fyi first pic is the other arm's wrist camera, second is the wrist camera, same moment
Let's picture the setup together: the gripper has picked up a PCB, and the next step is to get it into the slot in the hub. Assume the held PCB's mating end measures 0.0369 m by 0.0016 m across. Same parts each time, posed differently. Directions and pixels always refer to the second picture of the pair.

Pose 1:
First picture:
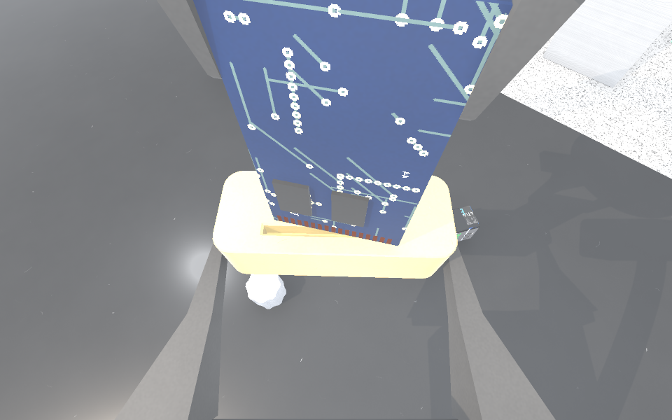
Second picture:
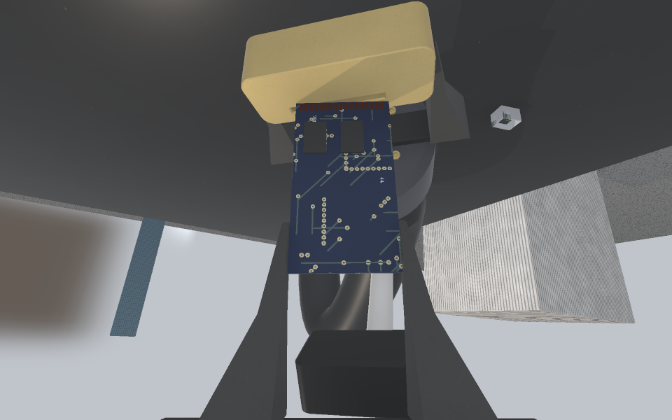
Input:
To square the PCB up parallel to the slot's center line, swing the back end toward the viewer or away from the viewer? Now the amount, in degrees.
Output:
0 degrees
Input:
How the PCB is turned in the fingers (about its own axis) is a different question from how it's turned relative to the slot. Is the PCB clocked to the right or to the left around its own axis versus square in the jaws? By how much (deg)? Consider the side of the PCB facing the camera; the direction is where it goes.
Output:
0 degrees
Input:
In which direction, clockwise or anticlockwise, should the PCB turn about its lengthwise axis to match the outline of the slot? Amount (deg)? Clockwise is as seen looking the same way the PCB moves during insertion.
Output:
anticlockwise, 11 degrees
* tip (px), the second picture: (342, 103)
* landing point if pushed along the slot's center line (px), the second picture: (342, 102)

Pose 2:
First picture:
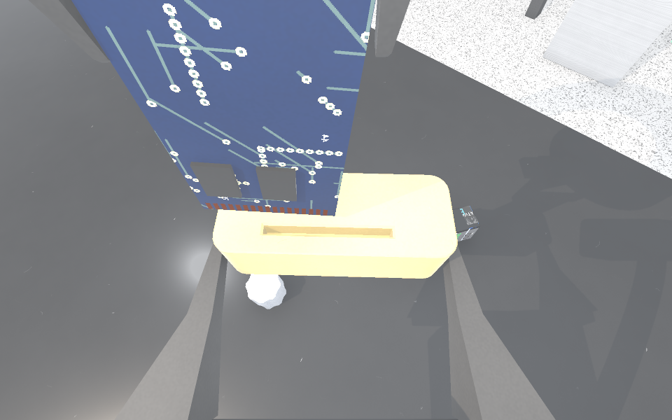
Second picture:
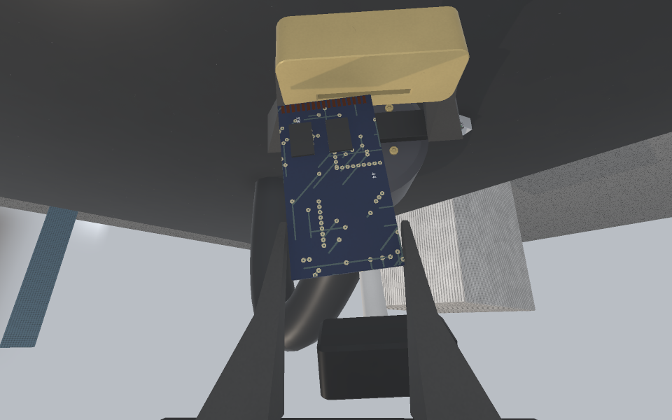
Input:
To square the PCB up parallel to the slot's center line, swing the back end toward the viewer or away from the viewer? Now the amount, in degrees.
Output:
toward, 1 degree
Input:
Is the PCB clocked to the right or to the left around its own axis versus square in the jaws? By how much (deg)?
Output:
0 degrees
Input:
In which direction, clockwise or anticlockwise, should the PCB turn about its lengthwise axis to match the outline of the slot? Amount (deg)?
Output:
0 degrees
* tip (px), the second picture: (324, 101)
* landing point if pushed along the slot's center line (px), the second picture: (323, 91)
